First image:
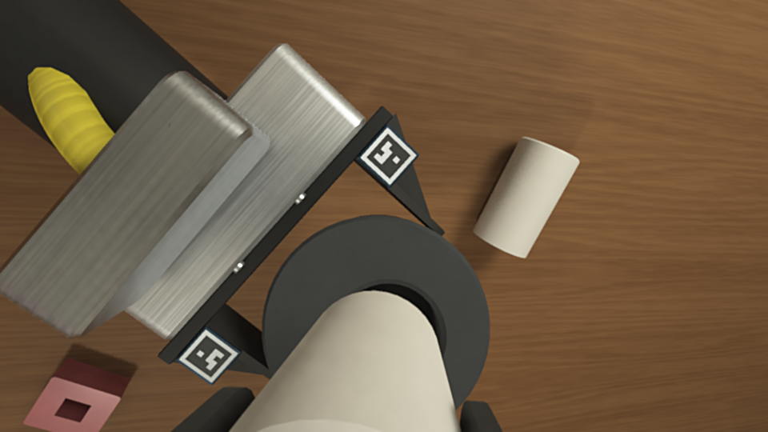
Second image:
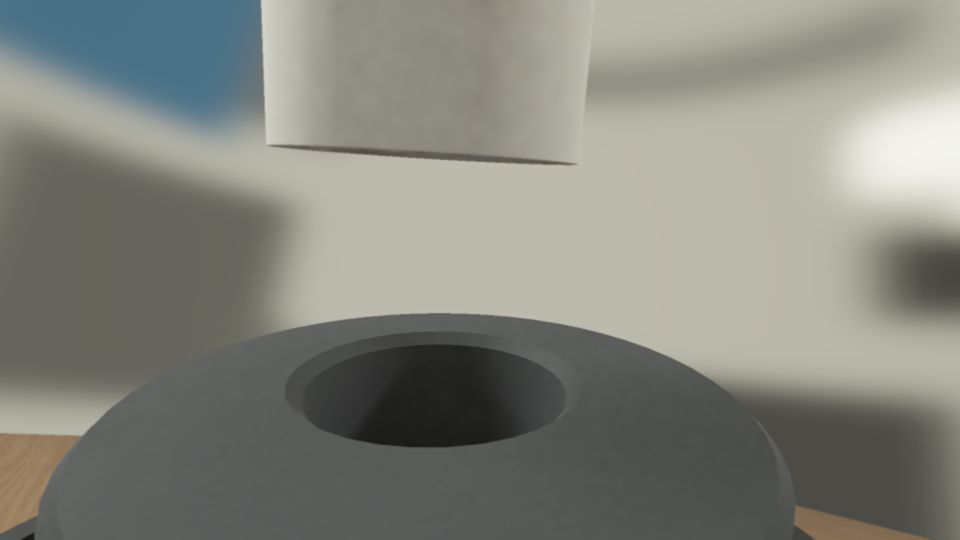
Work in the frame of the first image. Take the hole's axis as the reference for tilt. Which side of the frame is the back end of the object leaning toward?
Left
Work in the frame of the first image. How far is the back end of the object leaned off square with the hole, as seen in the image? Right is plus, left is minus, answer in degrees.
-3°
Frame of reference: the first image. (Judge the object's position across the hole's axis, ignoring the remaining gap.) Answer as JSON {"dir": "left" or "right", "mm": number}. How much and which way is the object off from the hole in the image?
{"dir": "left", "mm": 4.8}
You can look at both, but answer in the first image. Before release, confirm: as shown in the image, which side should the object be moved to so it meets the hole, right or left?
Right
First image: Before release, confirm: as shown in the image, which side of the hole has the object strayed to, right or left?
Left
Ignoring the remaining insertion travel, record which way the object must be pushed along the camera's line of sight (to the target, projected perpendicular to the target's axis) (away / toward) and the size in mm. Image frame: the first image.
Away, 5.0 mm
